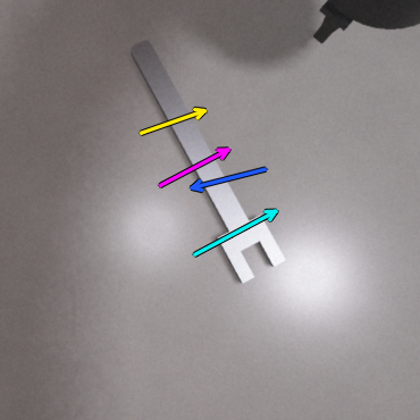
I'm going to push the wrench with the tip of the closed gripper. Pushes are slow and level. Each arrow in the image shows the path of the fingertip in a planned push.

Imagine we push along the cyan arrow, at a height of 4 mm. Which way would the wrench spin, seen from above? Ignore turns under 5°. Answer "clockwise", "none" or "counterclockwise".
counterclockwise
